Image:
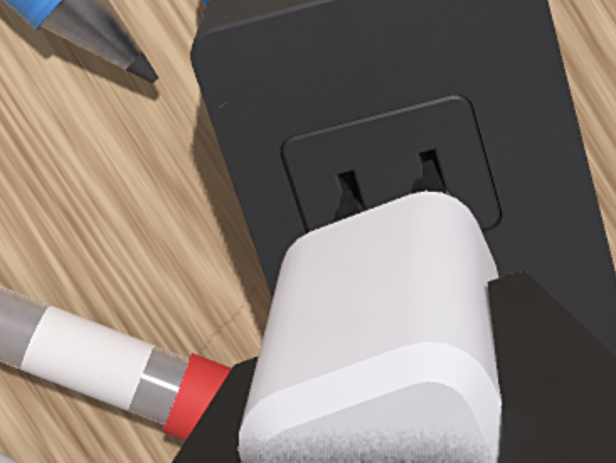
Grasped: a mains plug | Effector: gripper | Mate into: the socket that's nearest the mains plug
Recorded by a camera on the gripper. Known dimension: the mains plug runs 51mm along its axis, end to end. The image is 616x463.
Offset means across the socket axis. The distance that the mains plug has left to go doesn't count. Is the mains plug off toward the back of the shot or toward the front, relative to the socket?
Toward the front
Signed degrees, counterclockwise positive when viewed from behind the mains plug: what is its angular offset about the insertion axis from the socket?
+8
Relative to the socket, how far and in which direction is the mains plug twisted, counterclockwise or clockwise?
It's twisted 8° counterclockwise.
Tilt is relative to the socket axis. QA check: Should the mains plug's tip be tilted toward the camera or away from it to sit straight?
The tip should be tilted 6° toward the camera.
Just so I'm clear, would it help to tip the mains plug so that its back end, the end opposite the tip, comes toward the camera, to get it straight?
No
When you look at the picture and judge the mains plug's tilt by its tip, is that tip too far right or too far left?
The tip is too far right.
